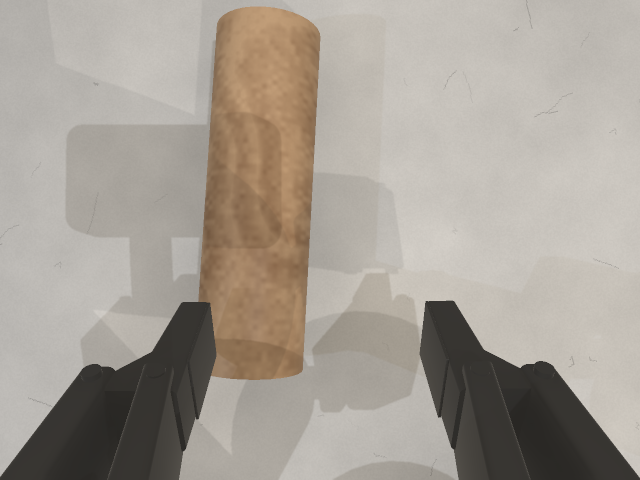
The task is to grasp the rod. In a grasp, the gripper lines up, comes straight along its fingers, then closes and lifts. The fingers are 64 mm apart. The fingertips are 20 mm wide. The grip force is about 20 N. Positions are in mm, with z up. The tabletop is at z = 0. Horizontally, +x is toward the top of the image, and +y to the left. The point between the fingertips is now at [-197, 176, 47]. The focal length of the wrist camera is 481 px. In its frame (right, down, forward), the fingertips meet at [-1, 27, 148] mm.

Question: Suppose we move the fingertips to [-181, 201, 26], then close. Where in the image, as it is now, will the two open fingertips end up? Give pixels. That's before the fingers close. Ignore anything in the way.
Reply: [155, 276] and [337, 275]

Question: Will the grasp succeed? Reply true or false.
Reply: true

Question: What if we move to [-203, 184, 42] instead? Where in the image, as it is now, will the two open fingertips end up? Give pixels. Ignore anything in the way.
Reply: [190, 344] and [393, 343]

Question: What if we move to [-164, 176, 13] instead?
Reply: [233, 229] and [402, 228]

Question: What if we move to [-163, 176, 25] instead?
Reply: [228, 226] and [407, 225]

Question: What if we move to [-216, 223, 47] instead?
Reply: [57, 392] and [268, 391]

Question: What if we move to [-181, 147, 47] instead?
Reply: [306, 277] and [513, 276]
